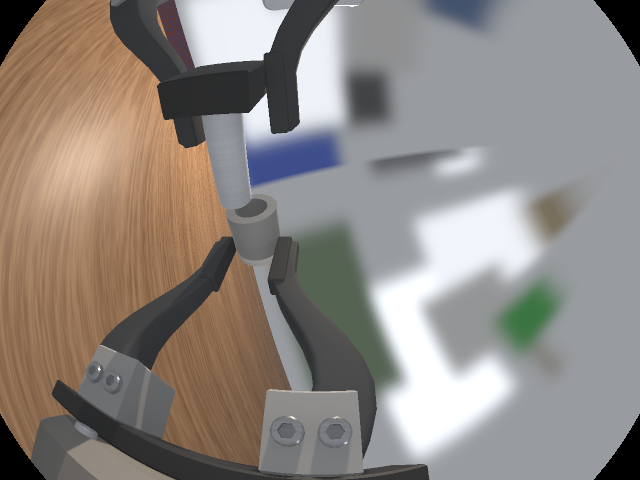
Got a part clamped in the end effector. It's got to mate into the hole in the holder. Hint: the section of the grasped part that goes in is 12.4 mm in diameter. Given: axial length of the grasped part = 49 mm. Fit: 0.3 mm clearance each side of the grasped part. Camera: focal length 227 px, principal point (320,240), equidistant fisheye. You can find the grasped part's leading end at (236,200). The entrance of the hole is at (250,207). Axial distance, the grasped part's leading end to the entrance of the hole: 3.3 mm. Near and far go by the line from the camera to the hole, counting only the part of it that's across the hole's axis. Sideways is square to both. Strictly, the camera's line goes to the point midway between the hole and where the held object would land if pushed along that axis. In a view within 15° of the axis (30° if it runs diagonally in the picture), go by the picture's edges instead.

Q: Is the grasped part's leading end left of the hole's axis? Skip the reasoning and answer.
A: Yes
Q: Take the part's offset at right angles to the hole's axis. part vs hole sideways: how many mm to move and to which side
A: 5.0 mm, right
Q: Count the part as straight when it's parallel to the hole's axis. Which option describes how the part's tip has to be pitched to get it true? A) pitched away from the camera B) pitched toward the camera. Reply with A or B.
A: B
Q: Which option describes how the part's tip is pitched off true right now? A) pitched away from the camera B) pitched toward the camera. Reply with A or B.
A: A
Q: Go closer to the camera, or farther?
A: Closer.
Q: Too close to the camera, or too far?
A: Too far.
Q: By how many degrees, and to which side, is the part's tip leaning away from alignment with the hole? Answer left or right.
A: 2 degrees, left
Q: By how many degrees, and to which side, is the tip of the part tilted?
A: 2° to the left
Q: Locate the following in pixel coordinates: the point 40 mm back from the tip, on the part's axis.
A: (220,95)
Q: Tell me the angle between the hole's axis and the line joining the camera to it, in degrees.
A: 58°
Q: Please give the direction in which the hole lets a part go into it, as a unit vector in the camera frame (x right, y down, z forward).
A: [0.00, 0.74, 0.67]
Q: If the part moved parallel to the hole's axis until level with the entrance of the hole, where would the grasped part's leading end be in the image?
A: (237,207)
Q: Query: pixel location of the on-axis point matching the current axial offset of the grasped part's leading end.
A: (249,200)
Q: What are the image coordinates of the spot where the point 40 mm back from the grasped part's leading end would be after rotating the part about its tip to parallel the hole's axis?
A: (216,93)
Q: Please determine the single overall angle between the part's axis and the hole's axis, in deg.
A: 10°
